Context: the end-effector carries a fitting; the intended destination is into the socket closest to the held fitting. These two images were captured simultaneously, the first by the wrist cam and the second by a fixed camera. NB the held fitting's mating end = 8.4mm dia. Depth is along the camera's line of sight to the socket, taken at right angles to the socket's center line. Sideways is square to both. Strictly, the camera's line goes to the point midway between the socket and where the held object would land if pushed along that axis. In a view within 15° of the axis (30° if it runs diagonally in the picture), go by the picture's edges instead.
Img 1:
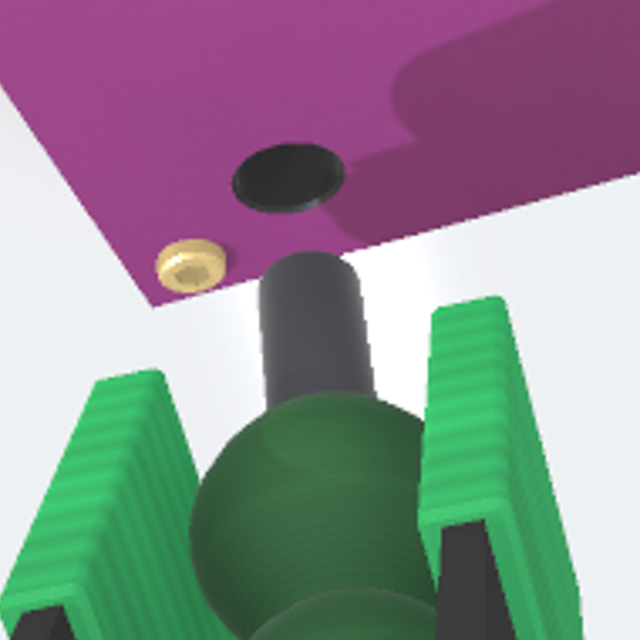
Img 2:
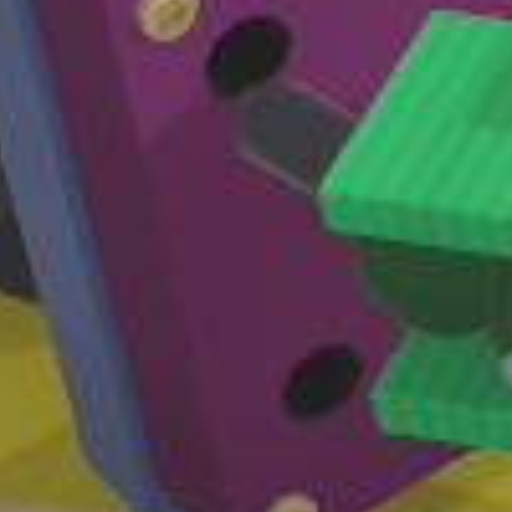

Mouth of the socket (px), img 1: (288, 179)
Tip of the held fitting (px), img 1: (308, 286)
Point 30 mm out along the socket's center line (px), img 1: (340, 502)
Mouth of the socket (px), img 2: (247, 57)
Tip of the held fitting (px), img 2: (268, 117)
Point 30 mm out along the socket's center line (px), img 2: (422, 221)
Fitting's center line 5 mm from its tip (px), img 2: (305, 139)
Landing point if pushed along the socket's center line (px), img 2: (218, 70)
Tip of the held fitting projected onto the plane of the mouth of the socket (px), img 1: (295, 201)
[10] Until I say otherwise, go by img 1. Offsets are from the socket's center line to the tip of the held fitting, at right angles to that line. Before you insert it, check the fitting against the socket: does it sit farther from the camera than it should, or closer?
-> Farther
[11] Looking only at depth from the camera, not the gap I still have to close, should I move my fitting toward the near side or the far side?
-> Toward the near side.
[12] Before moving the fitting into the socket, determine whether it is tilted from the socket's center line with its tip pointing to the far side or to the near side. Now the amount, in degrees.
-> Far side, 11.7°
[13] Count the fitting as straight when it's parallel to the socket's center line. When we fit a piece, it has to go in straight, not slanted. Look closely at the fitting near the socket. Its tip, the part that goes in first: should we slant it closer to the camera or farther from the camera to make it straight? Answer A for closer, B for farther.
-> A
